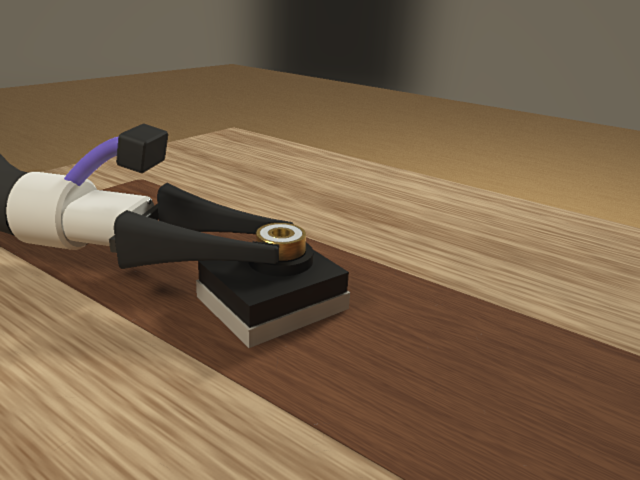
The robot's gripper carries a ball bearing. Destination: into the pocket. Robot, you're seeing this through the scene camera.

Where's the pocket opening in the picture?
(280, 250)
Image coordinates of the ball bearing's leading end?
(280, 249)
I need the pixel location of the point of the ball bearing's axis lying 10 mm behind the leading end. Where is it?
(281, 238)
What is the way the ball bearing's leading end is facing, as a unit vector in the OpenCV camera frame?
[-0.05, 0.90, 0.43]
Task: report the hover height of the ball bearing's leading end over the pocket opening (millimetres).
1.0
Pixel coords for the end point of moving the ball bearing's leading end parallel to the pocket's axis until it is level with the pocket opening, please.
(280, 250)
